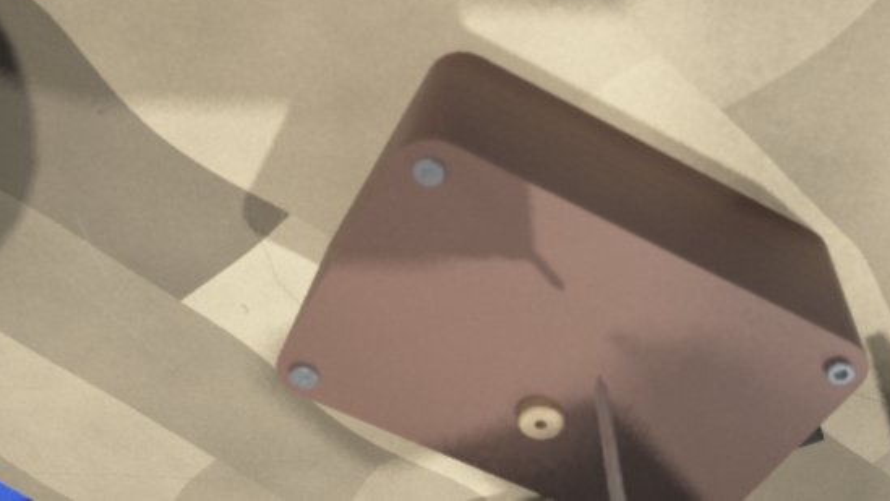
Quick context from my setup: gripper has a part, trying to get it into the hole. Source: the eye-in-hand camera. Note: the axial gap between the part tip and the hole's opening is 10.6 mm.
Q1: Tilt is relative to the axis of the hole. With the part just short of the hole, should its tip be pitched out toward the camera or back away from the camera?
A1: Out toward the camera
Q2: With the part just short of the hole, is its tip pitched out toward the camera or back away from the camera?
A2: Back away from the camera
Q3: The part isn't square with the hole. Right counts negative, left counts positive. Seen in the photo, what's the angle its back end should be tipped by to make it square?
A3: 6°
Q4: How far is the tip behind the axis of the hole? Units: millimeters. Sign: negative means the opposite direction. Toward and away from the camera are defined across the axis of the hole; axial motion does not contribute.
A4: -23.1
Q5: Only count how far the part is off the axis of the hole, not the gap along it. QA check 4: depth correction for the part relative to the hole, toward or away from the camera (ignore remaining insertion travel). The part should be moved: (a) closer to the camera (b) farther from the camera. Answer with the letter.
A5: b
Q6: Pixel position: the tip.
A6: x=598, y=375
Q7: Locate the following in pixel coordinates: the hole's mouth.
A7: x=540, y=424
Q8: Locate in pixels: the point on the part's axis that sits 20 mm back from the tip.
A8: x=615, y=483
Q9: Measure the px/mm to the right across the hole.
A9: 5.8
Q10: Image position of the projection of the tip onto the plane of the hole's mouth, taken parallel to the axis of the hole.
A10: x=599, y=324
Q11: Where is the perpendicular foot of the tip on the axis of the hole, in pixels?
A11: x=536, y=478
